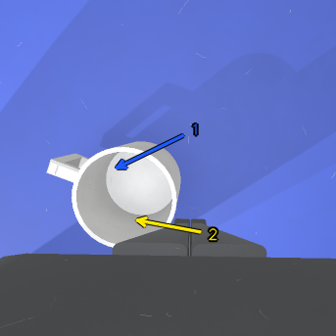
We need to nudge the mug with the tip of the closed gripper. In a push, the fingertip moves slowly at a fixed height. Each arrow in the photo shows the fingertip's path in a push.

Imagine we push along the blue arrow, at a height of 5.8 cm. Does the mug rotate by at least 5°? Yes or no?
Yes
